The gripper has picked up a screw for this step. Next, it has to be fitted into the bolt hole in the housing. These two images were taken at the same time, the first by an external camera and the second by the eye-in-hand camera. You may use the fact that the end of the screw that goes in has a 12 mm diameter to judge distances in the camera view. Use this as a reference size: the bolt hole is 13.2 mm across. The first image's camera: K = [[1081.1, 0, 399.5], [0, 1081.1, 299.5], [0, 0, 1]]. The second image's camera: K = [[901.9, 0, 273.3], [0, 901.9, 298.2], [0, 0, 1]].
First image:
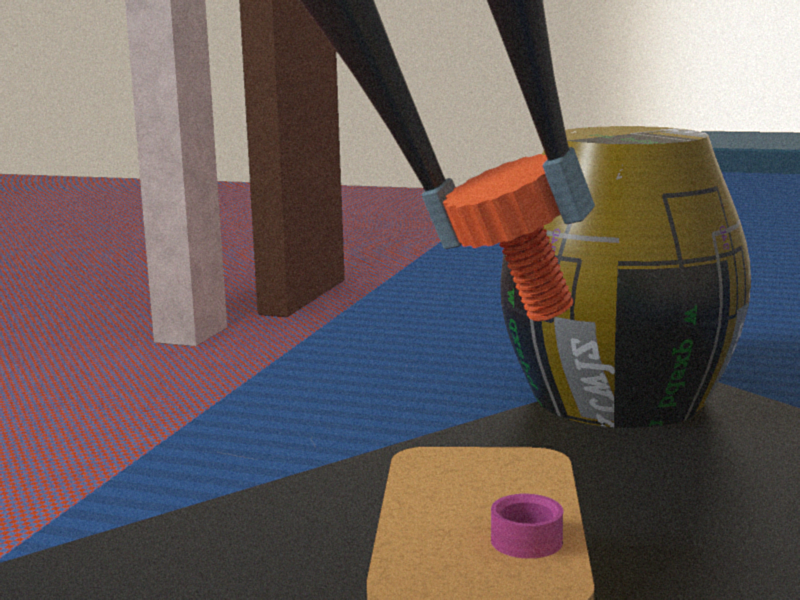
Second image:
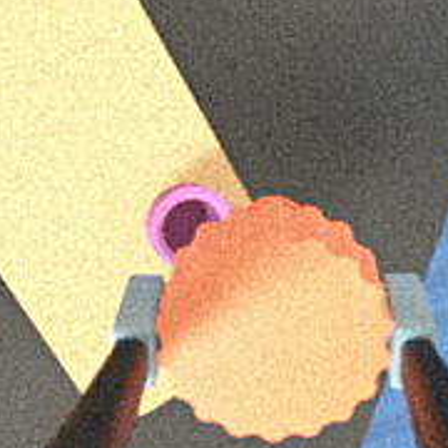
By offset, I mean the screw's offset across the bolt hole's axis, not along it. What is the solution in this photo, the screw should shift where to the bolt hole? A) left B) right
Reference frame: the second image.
A

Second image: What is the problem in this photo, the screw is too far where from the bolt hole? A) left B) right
B

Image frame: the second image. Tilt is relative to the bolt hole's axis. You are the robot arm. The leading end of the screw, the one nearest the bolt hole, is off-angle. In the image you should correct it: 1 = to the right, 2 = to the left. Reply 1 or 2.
2

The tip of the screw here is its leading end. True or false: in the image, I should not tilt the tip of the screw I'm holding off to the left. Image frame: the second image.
False

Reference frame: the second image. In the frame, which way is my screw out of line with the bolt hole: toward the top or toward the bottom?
top

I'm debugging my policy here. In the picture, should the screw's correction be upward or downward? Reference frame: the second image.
Downward

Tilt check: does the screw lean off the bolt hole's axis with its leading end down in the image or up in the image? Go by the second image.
Up

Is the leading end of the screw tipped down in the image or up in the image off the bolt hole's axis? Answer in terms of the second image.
Up
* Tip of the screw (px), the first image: (551, 309)
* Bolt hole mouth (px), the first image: (527, 509)
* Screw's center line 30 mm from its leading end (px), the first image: (507, 199)
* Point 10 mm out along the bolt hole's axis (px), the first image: (527, 472)
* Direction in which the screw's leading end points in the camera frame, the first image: [0.38, 0.87, 0.31]
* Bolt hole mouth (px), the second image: (194, 230)
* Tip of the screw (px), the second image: (273, 230)
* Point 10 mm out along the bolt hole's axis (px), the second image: (203, 236)
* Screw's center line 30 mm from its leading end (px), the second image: (273, 322)
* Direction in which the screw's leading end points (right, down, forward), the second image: [0.00, -0.46, 0.89]
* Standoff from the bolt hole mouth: 51.4 mm
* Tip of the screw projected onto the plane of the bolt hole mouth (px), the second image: (206, 198)
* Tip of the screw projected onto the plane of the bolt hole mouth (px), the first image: (548, 501)
